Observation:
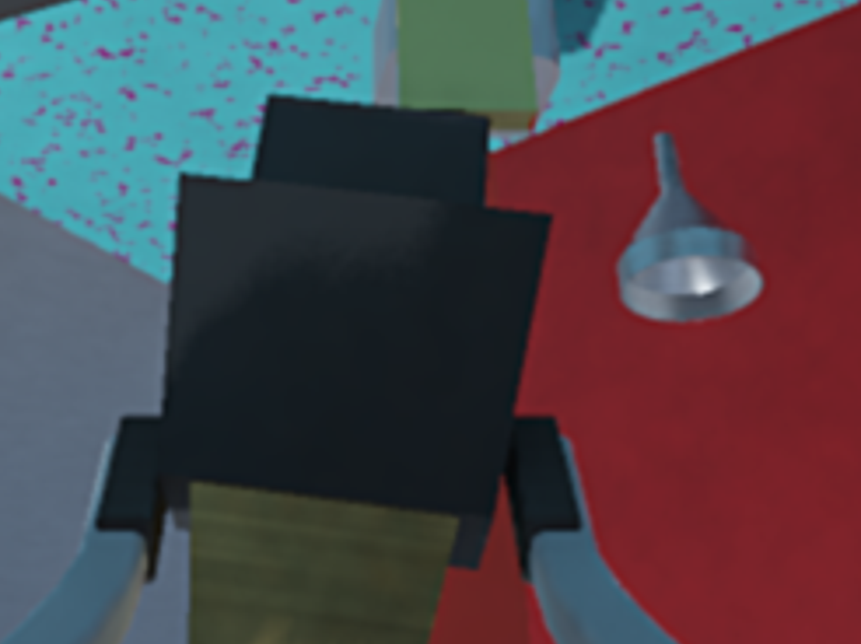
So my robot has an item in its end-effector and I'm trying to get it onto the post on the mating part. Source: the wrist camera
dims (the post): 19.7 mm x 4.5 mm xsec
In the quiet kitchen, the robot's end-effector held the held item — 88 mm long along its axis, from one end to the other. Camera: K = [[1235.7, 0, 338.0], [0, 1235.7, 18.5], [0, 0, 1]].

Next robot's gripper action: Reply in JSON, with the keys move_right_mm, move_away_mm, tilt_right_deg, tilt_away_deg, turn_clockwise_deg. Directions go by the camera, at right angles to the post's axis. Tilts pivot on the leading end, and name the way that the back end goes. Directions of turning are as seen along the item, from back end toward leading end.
{"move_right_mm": 12.4, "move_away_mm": 8.7, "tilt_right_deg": 6, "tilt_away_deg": -1, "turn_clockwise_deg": 0}
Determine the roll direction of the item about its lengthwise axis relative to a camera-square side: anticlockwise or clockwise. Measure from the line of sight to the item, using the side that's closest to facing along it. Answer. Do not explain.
anticlockwise
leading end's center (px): (376, 133)
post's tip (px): (467, 125)
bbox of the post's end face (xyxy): [405, 119, 530, 131]
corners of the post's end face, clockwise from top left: (406, 119), (530, 122), (528, 131), (405, 128)
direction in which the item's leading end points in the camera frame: [0.13, -0.77, 0.62]
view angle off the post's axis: 55°
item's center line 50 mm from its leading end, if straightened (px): (375, 519)
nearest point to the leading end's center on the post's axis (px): (469, 168)
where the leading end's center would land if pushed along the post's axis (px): (377, 90)
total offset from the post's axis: 15.2 mm
